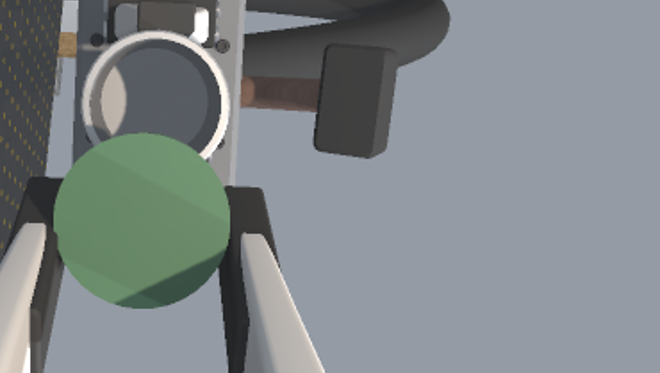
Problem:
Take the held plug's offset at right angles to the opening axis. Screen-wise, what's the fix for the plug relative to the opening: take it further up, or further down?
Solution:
Take it further up on the screen.
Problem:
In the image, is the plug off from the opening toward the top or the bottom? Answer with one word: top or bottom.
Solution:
bottom
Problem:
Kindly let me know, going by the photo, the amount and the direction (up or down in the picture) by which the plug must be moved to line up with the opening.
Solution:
Up, 15.7 mm
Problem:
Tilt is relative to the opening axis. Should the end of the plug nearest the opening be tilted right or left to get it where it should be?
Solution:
left
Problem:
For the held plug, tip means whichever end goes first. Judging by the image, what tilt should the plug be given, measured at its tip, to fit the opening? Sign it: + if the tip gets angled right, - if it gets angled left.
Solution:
-2°
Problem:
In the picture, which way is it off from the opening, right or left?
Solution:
left
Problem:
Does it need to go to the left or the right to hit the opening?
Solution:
right
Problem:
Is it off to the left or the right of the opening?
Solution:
left
